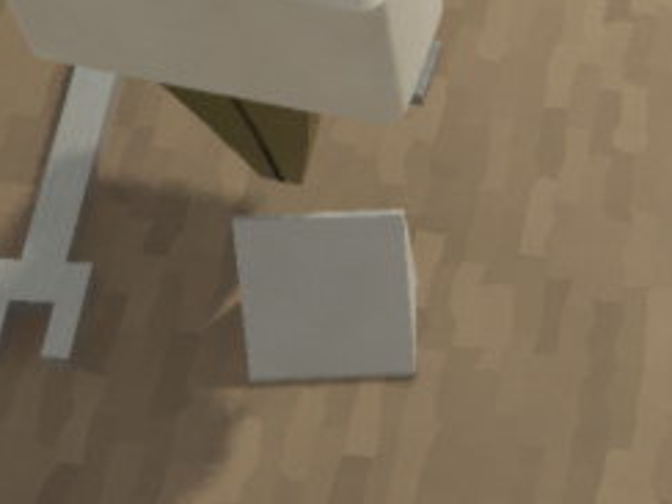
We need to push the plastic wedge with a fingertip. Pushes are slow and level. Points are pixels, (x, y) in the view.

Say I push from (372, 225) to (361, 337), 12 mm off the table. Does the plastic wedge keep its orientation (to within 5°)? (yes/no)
no
